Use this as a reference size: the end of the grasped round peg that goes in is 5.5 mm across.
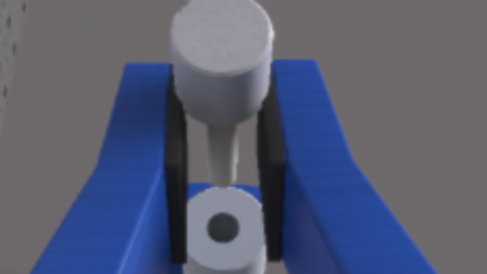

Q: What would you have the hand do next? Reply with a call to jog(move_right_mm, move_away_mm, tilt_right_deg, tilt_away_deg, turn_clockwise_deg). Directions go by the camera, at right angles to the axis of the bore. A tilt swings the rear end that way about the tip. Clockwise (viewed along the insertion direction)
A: jog(0.0, -0.6, 0, 0, 0)
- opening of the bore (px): (223, 227)
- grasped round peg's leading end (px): (222, 175)
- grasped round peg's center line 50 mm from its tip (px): (221, 32)
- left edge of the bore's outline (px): (206, 228)
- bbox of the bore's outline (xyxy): [206, 212, 239, 243]
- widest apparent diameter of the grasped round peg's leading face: 28 px
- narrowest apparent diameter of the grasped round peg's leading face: 25 px
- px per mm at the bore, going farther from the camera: 4.1
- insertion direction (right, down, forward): [-0.03, 0.58, 0.81]
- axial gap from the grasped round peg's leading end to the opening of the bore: 27.7 mm
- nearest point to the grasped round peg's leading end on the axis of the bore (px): (222, 178)
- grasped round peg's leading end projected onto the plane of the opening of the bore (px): (223, 225)
